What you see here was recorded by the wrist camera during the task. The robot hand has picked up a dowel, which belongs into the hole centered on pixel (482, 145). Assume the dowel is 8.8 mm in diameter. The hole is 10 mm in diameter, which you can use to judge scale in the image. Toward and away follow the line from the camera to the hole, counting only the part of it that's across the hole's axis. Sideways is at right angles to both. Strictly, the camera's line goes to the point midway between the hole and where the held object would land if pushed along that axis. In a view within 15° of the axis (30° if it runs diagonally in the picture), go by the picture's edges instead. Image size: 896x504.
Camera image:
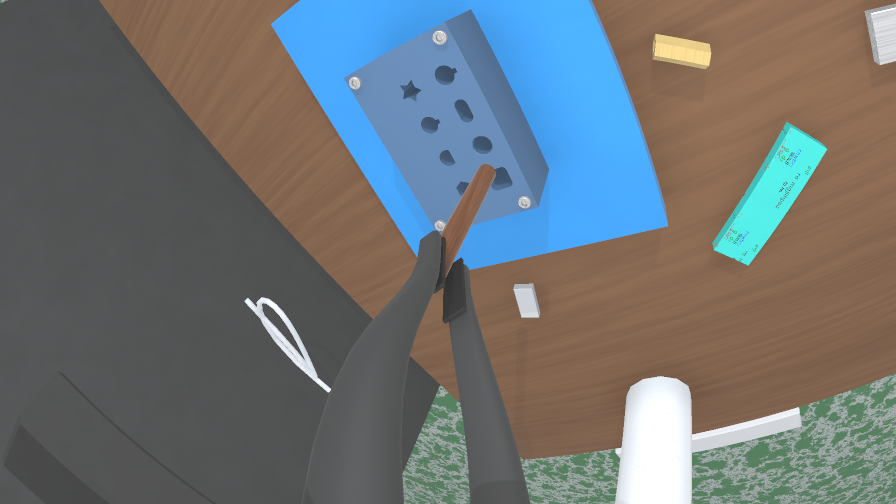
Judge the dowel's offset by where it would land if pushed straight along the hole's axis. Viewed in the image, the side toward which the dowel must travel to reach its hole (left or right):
Left
